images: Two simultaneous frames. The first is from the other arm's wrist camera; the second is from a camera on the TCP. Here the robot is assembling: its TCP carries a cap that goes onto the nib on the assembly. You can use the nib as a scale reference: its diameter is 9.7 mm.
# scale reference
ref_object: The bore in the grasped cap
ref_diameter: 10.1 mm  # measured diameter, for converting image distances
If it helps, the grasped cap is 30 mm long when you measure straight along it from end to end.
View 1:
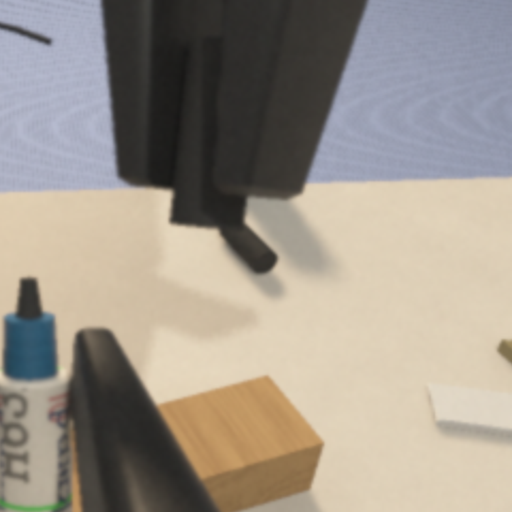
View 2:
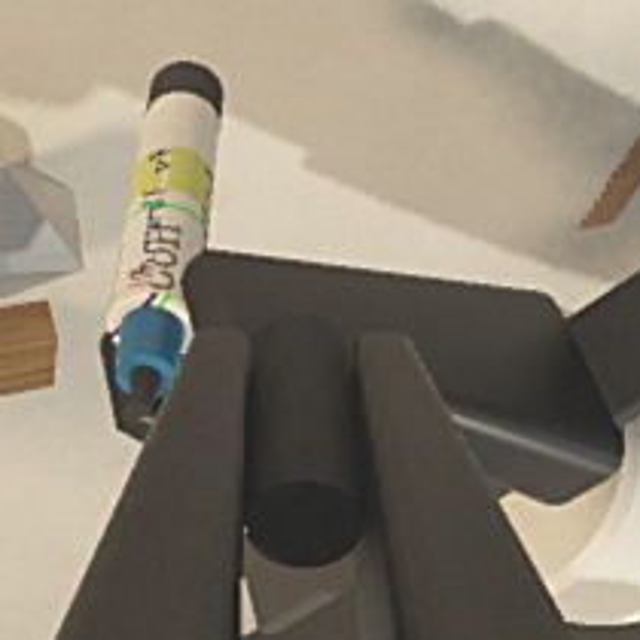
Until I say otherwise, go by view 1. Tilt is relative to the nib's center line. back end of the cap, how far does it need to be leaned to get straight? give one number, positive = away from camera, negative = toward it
-6°

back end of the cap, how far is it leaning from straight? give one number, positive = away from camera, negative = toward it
+6°

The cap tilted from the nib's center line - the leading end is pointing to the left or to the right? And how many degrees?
6° left

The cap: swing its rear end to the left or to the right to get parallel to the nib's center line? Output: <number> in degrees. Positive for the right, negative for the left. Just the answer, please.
-6

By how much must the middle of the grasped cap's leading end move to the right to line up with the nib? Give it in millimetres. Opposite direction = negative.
-29

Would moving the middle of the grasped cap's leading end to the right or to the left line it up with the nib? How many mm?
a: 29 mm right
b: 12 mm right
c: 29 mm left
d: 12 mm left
c
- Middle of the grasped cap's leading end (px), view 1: (205, 228)
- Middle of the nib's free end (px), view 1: (28, 278)
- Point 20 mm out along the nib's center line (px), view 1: (25, 157)
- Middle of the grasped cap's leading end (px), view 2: (297, 352)
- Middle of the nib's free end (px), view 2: (140, 410)
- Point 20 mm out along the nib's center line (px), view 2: (123, 529)
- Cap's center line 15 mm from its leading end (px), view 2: (300, 432)
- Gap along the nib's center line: 8 mm
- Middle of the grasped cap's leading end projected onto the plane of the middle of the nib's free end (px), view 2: (298, 308)
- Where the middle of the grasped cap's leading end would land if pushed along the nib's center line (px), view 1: (205, 275)

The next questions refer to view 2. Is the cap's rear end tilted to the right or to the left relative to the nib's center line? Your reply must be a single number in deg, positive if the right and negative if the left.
1
